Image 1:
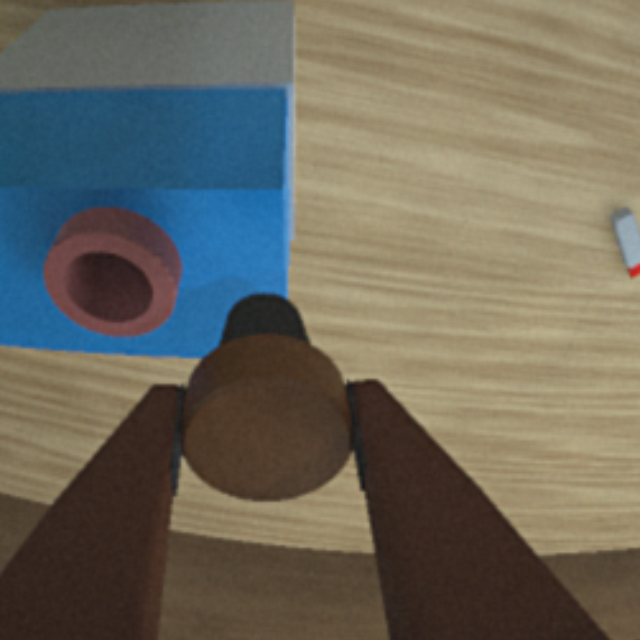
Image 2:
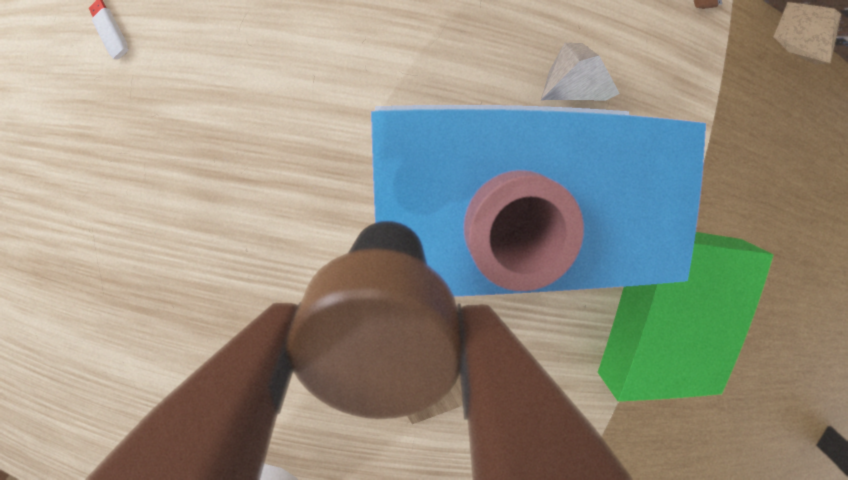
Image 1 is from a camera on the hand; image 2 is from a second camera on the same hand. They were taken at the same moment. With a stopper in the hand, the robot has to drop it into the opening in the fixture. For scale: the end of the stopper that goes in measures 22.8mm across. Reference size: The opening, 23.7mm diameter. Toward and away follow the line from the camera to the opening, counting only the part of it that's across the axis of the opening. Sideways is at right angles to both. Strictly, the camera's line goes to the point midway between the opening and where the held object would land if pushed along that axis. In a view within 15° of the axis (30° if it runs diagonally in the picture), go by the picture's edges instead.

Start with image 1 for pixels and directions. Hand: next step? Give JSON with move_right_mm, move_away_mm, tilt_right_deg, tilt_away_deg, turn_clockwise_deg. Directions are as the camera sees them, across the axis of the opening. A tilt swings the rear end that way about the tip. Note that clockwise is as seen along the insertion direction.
{"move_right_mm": -39.2, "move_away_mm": 10.1, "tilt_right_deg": -1, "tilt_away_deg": 11, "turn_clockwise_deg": 0}
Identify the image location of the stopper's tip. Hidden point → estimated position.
(264, 325)
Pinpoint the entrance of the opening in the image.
(108, 288)
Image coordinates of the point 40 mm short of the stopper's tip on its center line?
(267, 441)
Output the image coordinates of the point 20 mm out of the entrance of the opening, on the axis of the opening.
(88, 343)
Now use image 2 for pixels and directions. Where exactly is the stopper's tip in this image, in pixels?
(388, 252)
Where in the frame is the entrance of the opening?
(528, 236)
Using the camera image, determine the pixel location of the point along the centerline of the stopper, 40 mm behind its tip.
(373, 358)
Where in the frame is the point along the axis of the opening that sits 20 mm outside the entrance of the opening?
(550, 258)
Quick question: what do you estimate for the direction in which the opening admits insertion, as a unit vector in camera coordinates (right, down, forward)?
[-0.06, -0.29, 0.96]
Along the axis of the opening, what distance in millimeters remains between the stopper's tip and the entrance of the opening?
12 mm
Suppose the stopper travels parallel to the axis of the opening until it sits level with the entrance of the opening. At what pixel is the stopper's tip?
(389, 239)
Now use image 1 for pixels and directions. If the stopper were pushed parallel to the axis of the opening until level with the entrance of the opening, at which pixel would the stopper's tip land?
(266, 293)
